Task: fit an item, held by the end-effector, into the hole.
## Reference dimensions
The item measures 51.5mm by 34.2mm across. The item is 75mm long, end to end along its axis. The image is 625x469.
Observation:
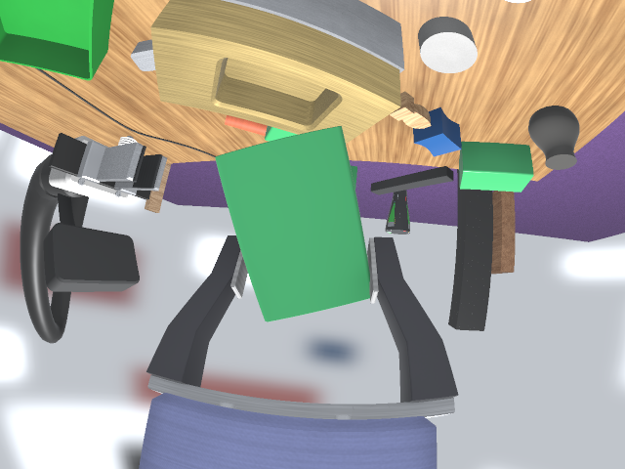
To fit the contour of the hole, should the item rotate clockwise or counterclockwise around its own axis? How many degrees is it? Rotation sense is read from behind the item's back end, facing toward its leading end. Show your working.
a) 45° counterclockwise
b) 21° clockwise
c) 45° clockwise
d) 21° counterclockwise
Across its leading end, its midline runs from (224, 157) to (335, 130)
Matched to the hole, that would run from (222, 156) to (329, 133)
So it's rolled about 21° counterclockwise
Answer: b
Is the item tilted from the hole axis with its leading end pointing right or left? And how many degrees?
25° left
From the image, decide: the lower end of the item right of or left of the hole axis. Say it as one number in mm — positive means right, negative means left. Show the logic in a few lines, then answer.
Leading end at (279, 142), hole at (271, 98)
Gap along the axis ≈ 24.4 mm
Pushed straight in, it lands at (288, 99)
Its miss has a component of 16.4 px right
Scale that way ≈ 2.07 px/mm
Offset = 16.4 / 2.07 = 7.9 mm
Answer: 7.9
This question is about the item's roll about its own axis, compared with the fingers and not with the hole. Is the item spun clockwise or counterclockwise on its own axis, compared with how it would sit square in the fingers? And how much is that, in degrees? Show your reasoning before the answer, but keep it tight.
Across its leading end, its midline runs from (224, 157) to (335, 130)
Square in the fingers, that would run from (227, 157) to (336, 129)
So it's rolled about 9° clockwise
Answer: 9° clockwise
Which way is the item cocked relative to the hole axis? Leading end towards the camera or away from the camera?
Towards
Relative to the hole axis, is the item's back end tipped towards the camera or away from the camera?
Away
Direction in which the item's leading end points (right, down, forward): [-0.22, -0.94, -0.27]
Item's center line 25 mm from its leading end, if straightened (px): (269, 196)
